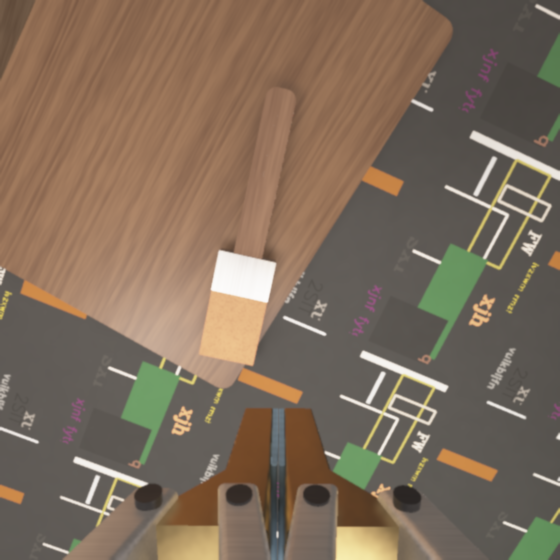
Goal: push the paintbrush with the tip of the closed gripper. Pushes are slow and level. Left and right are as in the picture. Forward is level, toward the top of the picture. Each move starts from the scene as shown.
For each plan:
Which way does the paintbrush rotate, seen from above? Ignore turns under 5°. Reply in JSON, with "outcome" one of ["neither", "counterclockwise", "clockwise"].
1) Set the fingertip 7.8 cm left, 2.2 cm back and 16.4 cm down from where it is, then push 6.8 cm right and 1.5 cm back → {"outcome": "counterclockwise"}
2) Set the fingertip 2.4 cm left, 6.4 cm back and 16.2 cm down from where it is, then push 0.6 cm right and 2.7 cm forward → {"outcome": "neither"}
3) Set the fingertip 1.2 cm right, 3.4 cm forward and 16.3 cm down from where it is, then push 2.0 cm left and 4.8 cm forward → {"outcome": "counterclockwise"}
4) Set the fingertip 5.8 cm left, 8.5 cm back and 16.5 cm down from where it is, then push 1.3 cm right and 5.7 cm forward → {"outcome": "neither"}
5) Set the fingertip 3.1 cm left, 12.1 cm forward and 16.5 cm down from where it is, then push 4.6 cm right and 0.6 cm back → {"outcome": "clockwise"}
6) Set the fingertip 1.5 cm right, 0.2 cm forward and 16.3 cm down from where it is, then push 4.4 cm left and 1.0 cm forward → {"outcome": "clockwise"}
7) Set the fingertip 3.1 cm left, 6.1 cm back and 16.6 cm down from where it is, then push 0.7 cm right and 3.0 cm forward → {"outcome": "neither"}
